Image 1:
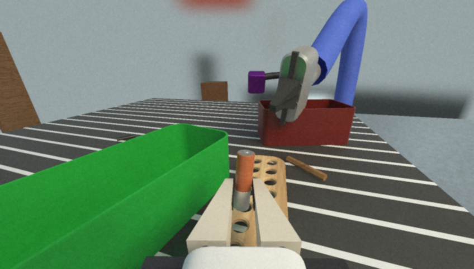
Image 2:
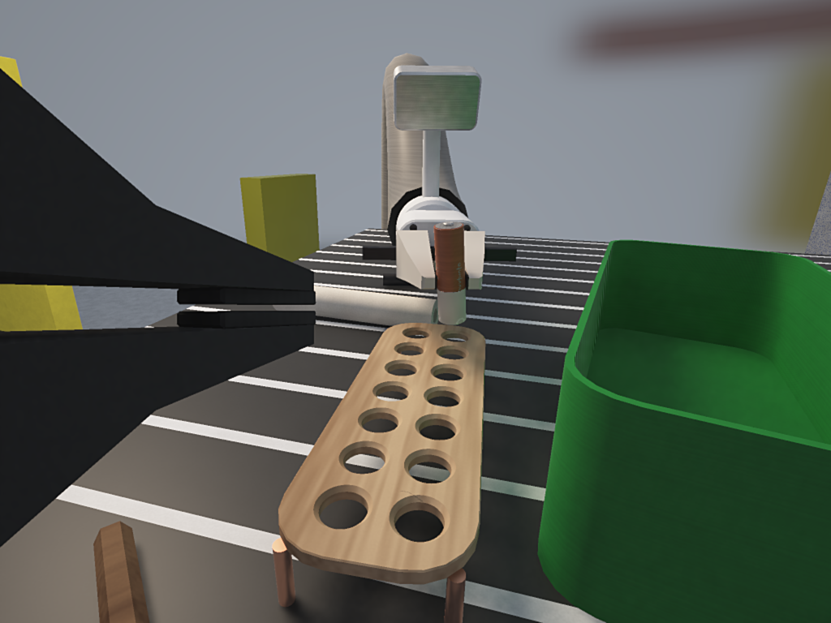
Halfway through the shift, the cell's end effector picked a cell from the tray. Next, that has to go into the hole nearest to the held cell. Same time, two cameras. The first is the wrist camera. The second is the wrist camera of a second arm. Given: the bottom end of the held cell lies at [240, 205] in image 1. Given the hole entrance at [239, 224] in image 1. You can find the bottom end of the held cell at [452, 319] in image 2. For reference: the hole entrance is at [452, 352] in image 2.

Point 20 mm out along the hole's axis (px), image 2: [454, 317]
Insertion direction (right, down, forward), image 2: [-0.02, 0.94, 0.33]
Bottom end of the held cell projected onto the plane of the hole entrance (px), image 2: [450, 353]
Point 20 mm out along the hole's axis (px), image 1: [239, 207]
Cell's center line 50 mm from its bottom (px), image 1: [246, 152]

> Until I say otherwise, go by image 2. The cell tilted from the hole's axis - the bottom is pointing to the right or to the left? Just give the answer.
Right

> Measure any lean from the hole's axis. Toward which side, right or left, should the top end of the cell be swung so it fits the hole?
right
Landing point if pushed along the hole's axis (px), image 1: [241, 222]

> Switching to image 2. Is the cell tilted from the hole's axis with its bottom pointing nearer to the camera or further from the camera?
Further

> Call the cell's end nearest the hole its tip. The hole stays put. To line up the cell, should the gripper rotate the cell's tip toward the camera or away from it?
Rotate the tip 6.6° toward the camera.

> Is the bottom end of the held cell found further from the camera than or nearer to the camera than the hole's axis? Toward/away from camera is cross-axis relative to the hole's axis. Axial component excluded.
Nearer
